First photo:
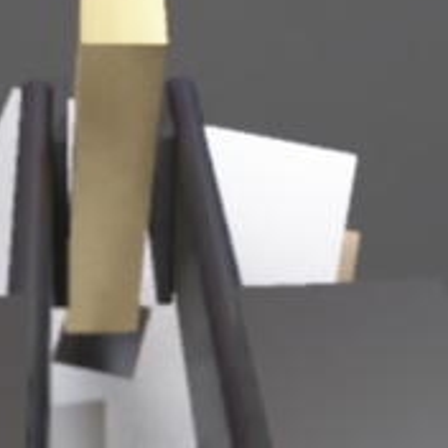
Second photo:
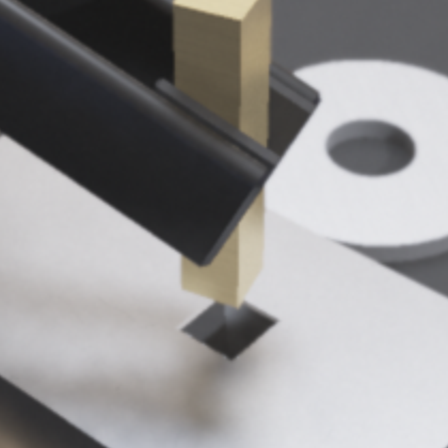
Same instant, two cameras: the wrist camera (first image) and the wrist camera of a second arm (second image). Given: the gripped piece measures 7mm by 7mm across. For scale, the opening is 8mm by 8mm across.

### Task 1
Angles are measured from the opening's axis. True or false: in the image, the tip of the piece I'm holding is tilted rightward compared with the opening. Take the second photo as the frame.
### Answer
False

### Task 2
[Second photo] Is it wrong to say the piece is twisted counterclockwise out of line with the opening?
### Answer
No

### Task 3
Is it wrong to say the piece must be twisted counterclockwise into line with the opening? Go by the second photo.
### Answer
Yes

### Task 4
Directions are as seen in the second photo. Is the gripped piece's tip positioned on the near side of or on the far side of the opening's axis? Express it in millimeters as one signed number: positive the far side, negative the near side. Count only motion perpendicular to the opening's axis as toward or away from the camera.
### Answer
+0.5

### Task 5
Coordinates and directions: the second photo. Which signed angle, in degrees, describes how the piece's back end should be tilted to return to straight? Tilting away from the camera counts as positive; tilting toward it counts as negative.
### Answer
+3°
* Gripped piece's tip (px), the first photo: (100, 302)
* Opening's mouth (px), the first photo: (102, 334)
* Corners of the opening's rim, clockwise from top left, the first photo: (75, 293), (148, 309), (130, 377), (53, 360)
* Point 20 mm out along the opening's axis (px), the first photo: (104, 214)
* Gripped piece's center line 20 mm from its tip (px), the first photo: (110, 166)
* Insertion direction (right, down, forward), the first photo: [-0.07, 0.78, 0.62]
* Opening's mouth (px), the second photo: (228, 324)
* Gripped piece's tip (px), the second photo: (222, 278)
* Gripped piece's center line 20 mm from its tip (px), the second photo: (222, 143)
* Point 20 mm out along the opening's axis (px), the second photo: (222, 190)
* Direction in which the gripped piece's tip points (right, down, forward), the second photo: [0.09, 0.68, 0.73]
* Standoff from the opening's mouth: 6.7 mm
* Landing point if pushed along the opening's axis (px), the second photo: (224, 321)
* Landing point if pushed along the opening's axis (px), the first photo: (99, 339)

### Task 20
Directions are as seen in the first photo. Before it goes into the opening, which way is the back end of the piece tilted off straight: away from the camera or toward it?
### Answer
The back end is tilted 3° away from the camera.
